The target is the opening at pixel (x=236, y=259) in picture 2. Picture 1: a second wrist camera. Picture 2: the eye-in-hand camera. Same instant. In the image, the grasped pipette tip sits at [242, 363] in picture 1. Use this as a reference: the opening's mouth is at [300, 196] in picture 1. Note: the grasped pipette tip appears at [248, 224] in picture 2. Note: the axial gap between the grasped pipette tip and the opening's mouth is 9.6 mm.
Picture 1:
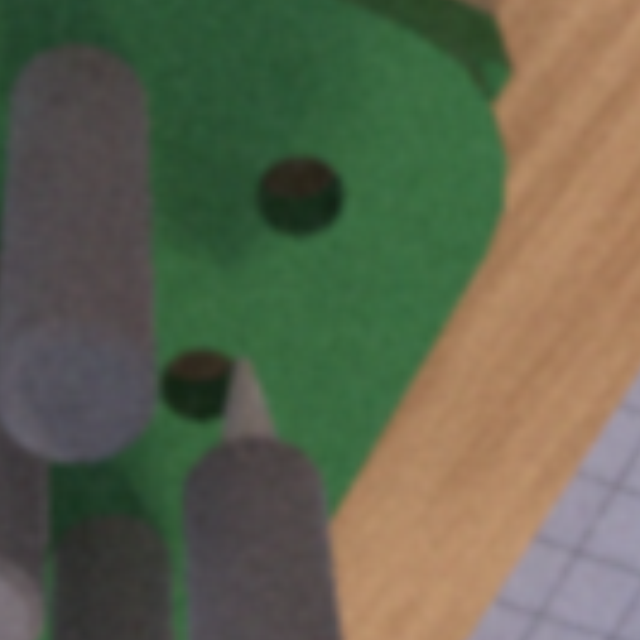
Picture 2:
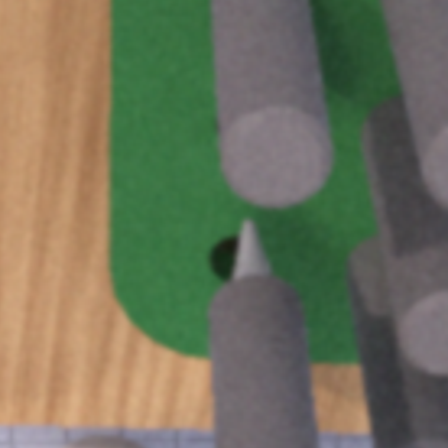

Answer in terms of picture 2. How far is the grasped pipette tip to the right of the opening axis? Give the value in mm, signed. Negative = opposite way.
1.9
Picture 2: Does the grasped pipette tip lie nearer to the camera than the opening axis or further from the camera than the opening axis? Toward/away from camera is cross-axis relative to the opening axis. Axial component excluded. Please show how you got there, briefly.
Picture 2: tip at [248, 224], opening at [236, 259]
Picture 1: tip at [242, 363], opening at [300, 196]
Let g be the gap along the axis, d the offset away from picture 2's camera, and s the offset to the right in picture 2
s ≈ 1.9 mm
In picture 2 it looks -4.2 mm out along the axis: 0.54 g + 0.84 d - 0.01 s = -4.2
In picture 1 it looks 12.5 mm out along the axis: 0.46 g - 0.8 d - 0.39 s = 12.5
Solving: g = 9.5 mm, d = -11.1 mm
=> nearer
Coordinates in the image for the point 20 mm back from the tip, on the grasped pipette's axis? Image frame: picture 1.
[254, 500]
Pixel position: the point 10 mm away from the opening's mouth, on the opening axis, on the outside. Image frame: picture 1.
[308, 255]
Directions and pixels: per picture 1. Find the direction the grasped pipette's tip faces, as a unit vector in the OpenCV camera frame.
[-0.07, -0.65, 0.76]
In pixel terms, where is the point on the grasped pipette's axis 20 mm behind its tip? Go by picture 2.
[256, 316]
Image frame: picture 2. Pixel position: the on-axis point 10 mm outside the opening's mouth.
[239, 302]
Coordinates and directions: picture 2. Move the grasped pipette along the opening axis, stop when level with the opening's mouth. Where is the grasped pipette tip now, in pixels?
[245, 184]
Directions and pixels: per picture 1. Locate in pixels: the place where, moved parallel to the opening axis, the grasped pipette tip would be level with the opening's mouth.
[237, 305]
